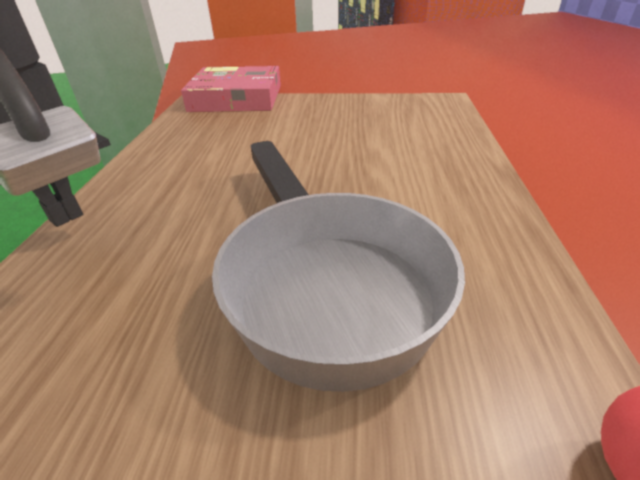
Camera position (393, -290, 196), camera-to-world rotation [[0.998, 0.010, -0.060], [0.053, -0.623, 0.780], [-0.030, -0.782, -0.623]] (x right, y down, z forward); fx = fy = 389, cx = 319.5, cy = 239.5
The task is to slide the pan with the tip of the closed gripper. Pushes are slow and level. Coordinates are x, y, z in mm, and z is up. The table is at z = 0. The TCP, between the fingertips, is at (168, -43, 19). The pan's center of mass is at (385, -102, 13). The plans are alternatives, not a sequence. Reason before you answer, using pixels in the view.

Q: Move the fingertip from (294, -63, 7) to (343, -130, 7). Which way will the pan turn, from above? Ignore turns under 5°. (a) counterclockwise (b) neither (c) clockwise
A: Center of mass: (331, 278)
Path: (214, 247) to (263, 315)
Looking along the push, its line passes 50 mm right of the center of mass.
Pushing on the right turns it counterclockwise.
Answer: a

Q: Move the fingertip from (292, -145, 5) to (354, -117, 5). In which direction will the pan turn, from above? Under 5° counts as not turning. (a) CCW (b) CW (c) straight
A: Center of mass: (331, 278)
Path: (177, 334) to (283, 301)
The line of the push goes through the center of mass.
That leaves almost no lever to turn it.
Answer: c
